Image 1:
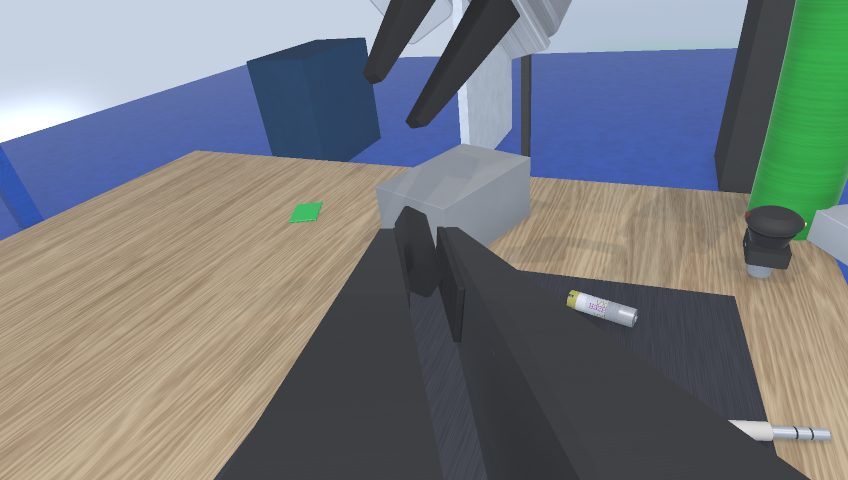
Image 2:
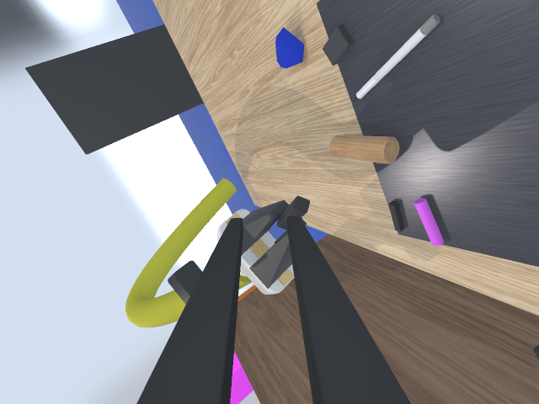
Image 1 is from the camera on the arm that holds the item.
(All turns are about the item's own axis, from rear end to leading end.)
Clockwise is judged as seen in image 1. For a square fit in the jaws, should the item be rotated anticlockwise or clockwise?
anticlockwise
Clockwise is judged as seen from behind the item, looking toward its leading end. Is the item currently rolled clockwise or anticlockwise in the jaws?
clockwise
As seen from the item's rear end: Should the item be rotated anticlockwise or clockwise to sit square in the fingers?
anticlockwise
